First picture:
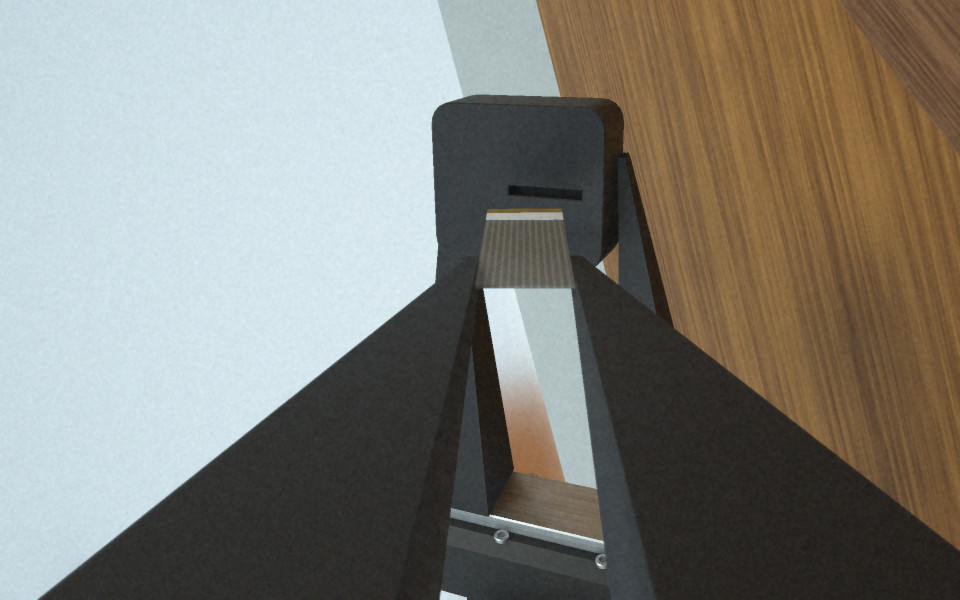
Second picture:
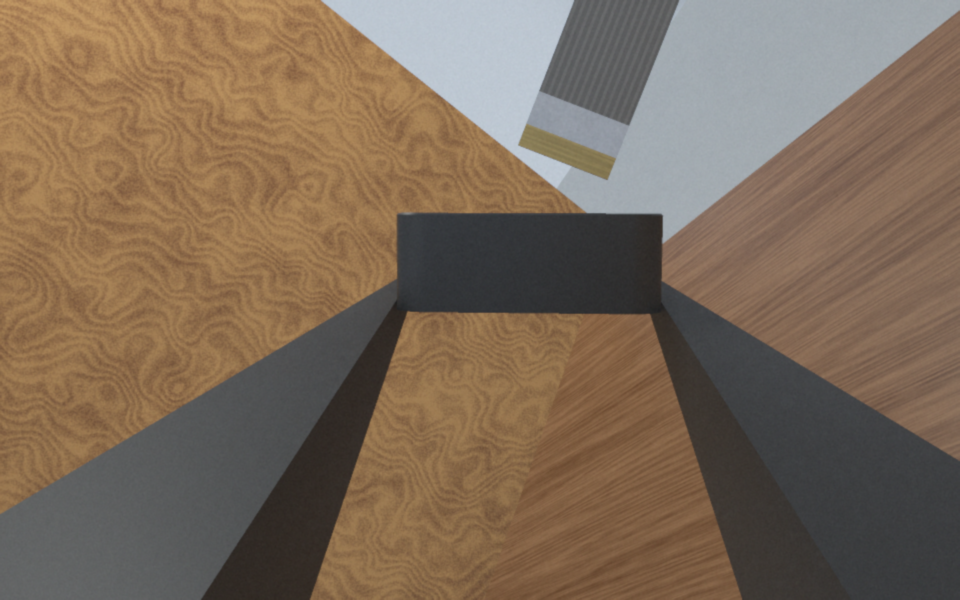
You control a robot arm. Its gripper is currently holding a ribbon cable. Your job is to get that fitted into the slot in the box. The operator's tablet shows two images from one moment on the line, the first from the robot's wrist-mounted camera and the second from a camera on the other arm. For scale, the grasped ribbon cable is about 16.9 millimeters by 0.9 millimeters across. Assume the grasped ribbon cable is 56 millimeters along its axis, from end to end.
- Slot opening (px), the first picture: (544, 193)
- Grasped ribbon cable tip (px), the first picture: (524, 210)
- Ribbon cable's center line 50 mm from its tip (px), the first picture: (524, 276)
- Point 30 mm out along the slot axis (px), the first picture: (495, 224)
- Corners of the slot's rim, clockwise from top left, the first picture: (508, 185), (581, 191), (581, 200), (508, 195)
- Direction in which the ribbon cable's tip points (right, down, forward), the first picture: [0.05, -0.33, 0.94]
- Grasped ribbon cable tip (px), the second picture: (562, 162)
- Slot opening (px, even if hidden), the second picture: (570, 214)
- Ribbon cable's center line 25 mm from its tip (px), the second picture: (616, 26)
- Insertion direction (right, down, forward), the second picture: [0.00, 1.00, 0.09]
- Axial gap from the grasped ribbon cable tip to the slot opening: 9 mm
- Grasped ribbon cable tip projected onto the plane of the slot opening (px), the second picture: (561, 214)
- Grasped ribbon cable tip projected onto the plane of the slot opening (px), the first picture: (538, 201)
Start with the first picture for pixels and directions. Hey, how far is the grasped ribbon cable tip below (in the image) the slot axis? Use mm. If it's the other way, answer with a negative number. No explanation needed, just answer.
2
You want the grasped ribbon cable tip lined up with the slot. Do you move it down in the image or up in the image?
Up
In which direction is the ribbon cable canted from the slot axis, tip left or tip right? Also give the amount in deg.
Left, 21°
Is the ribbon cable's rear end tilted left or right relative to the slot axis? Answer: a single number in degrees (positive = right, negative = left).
21
